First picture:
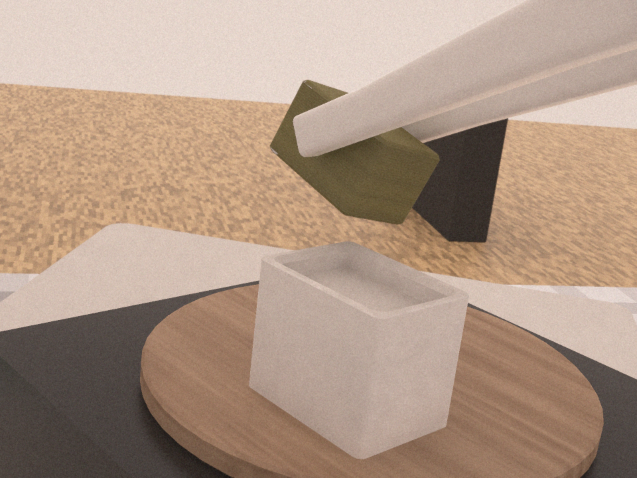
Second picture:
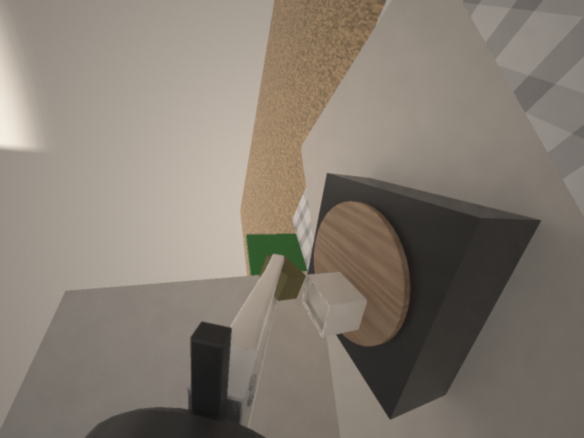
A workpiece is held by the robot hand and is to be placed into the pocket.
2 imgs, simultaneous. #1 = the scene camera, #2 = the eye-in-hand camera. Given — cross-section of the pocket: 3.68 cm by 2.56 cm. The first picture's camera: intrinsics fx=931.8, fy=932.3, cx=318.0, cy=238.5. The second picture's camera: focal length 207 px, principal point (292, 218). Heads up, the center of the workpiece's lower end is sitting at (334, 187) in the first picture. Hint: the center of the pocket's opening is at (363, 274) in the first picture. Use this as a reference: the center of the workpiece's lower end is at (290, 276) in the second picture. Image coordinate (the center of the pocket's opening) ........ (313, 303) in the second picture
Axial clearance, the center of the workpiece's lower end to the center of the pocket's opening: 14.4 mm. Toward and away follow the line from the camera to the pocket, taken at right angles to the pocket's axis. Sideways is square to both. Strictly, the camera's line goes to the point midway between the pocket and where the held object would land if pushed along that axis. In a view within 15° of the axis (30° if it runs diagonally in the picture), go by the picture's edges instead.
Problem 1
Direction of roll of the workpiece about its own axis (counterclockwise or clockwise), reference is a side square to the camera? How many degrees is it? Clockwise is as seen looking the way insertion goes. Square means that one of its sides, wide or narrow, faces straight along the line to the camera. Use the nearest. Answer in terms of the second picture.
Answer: clockwise, 34.4°
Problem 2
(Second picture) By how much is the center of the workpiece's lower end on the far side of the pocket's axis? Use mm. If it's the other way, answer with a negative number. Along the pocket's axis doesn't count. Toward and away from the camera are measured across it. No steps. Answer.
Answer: 13
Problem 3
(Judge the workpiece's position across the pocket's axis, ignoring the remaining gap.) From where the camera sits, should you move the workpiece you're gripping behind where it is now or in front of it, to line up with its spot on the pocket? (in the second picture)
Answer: In front
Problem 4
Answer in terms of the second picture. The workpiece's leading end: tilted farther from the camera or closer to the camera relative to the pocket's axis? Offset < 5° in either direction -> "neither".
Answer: farther
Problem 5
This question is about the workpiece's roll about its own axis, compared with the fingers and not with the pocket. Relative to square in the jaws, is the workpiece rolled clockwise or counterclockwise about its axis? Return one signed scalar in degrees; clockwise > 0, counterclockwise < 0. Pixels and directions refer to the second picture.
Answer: 2.0
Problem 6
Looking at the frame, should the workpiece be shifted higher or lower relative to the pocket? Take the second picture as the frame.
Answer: Lower
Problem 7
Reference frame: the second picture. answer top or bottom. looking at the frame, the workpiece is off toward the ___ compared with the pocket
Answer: top
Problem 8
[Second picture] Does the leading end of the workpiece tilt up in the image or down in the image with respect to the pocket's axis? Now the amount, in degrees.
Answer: down, 0.9°
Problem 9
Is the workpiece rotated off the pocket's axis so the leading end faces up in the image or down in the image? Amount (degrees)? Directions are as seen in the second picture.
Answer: down, 0.9°
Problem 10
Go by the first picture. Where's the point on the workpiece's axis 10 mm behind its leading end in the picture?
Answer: (351, 155)
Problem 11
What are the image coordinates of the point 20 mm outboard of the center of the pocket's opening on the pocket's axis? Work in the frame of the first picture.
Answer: (374, 198)
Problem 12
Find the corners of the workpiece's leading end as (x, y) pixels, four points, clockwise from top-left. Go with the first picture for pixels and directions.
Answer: (270, 149), (325, 162), (398, 225), (344, 215)
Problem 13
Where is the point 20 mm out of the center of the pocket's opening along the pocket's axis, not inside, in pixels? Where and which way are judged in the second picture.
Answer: (292, 306)
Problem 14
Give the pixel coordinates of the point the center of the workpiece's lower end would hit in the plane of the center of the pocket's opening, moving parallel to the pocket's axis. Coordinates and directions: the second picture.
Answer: (304, 275)
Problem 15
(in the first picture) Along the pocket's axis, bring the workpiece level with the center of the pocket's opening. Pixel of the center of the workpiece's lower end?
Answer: (327, 237)
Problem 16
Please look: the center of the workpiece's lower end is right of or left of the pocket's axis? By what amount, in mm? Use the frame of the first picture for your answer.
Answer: left, 11 mm
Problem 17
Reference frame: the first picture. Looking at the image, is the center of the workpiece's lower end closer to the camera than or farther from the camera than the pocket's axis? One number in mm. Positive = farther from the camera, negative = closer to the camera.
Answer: 27
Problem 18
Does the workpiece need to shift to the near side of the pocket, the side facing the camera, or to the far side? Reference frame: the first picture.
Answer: near
